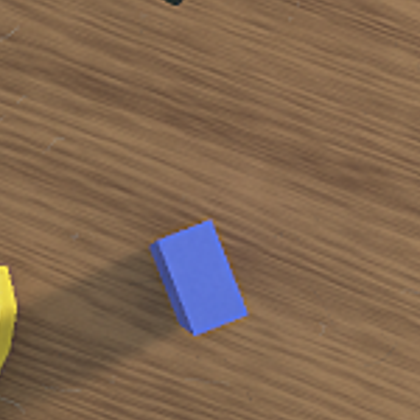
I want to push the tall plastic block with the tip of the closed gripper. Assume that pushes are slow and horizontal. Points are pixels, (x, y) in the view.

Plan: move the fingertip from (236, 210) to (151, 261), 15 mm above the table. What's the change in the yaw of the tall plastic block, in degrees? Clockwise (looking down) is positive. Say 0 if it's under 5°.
-71

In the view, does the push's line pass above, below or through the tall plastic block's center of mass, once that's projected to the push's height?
Above it

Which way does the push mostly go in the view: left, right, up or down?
left
